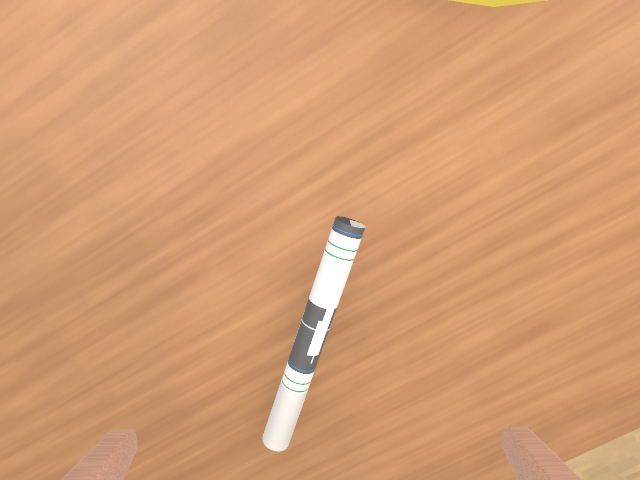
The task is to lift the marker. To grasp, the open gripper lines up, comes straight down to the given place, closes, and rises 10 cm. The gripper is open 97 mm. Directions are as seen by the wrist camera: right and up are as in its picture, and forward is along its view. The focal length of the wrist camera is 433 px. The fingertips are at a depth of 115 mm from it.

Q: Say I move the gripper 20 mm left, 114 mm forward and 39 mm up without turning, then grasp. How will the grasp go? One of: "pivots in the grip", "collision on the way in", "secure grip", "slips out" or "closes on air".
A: secure grip

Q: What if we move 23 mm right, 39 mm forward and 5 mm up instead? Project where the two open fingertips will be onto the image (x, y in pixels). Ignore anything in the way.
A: [246, 373] and [519, 371]

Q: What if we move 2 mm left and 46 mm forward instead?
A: [183, 381] and [443, 380]

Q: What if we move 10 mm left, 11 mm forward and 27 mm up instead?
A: [116, 330] and [451, 328]

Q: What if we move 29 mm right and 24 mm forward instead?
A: [257, 406] and [560, 404]
